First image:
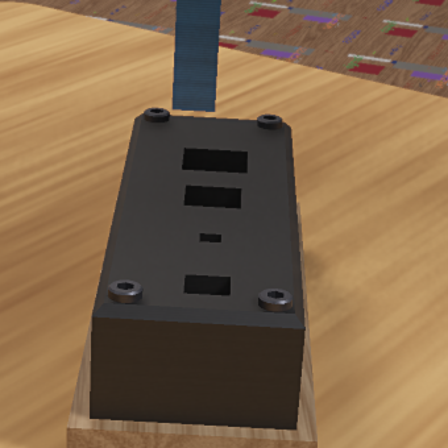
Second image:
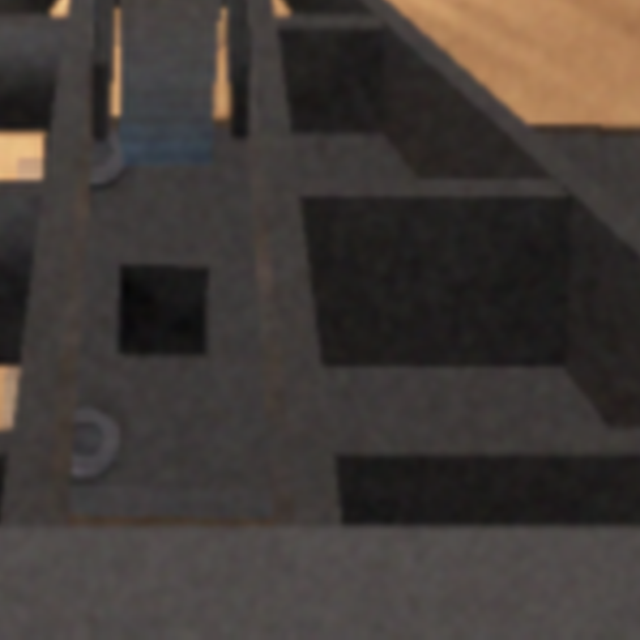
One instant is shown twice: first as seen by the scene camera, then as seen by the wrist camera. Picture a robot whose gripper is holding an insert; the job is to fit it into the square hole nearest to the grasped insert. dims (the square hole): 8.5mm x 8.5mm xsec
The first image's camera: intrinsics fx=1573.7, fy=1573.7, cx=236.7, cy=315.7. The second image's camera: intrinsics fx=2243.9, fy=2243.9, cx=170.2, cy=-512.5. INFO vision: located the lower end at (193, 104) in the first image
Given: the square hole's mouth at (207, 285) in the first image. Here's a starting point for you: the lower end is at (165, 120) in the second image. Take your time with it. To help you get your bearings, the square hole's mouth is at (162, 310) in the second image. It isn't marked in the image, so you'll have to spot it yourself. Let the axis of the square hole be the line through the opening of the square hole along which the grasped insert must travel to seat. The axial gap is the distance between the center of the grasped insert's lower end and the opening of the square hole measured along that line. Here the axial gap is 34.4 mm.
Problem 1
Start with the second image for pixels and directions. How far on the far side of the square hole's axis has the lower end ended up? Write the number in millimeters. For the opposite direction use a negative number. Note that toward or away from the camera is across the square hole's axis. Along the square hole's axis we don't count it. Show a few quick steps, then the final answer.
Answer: The second image: lower end at (165, 120), square hole at (162, 310)
The first image: lower end at (193, 104), square hole at (207, 285)
Let g be the gap along the axis, d the offset away from the second image's camera, and s the offset to the right in the second image
s ≈ -0.3 mm
In the second image it looks 14.9 mm out along the axis: 0.32 g + 0.95 d = 14.9
In the first image it looks 31.4 mm out along the axis: 0.91 g + 0.01 d + 0.41 s = 31.4
Solving: g = 34.6 mm, d = 4.0 mm
Final answer: 4.0
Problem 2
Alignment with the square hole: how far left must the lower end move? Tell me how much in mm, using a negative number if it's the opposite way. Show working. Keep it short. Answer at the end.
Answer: Lower end at (165, 120), square hole at (162, 310)
Gap along the axis ≈ 34.4 mm
Pushed straight in, it lands at (161, 266)
Its miss has a component of 2.8 px left
Scale that way ≈ 10.47 px/mm
Offset = 2.8 / 10.47 = 0.3 mm
Final answer: -0.3
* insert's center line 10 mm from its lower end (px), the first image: (196, 48)
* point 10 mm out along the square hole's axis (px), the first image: (210, 234)
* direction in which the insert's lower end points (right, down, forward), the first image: [-0.06, 0.90, 0.43]
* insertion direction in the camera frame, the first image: [-0.06, 0.90, 0.43]
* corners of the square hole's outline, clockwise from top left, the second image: (119, 264), (208, 266), (207, 356), (116, 355)
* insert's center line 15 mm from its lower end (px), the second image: (168, 43)
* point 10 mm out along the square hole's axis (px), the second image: (164, 272)
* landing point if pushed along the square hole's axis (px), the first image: (184, 284)
